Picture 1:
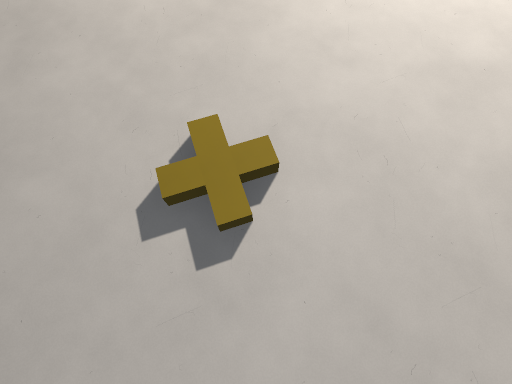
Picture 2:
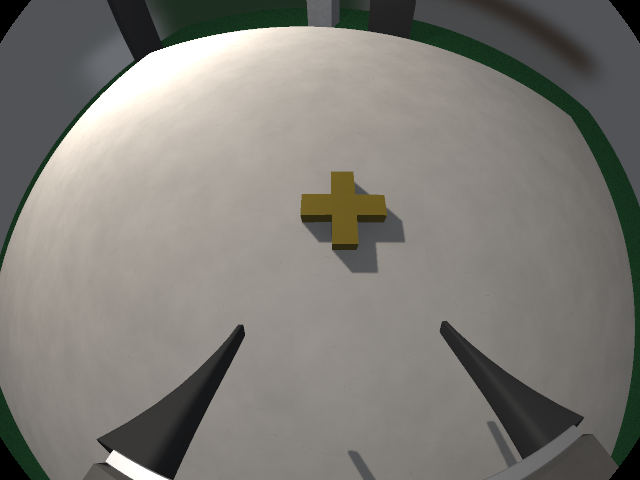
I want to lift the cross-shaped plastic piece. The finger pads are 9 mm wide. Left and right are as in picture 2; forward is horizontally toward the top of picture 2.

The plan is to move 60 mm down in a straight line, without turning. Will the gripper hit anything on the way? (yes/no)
yes
